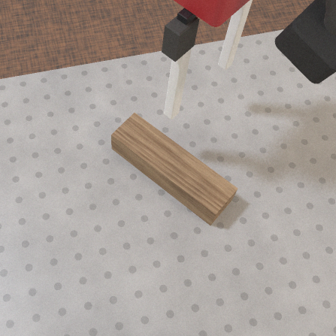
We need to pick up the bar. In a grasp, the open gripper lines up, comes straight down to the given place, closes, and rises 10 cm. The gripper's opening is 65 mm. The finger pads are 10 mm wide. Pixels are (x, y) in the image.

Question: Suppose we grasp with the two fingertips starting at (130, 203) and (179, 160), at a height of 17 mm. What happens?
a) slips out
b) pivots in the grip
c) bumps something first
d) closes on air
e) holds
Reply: c
